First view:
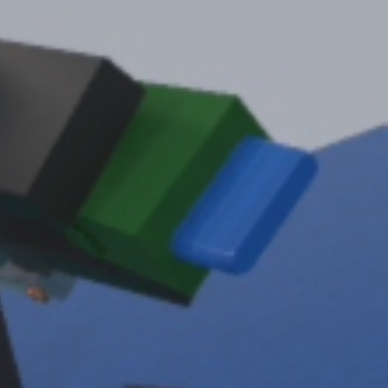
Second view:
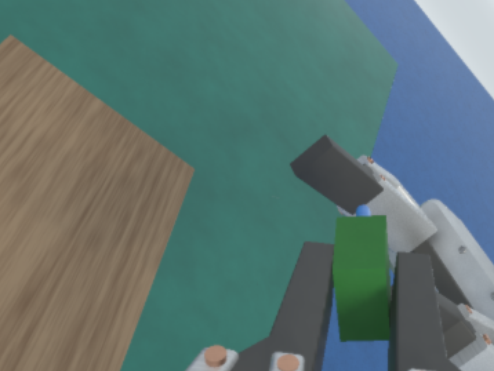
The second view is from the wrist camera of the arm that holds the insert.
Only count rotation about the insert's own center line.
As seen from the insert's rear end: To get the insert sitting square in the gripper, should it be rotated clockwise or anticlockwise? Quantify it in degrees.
clockwise, 8.8 degrees
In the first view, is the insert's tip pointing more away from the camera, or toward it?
toward
